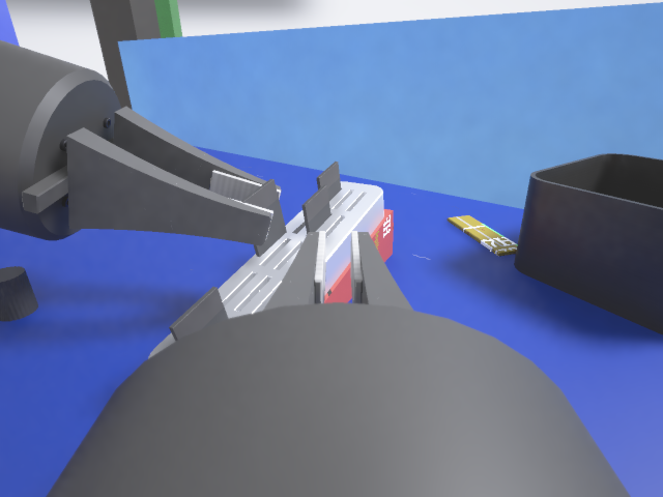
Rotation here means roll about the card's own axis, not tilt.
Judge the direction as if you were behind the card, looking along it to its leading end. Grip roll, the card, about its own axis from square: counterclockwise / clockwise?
clockwise
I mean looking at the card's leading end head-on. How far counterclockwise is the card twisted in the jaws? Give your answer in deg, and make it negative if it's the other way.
27.7
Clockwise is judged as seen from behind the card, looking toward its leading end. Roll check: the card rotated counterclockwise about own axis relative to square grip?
no
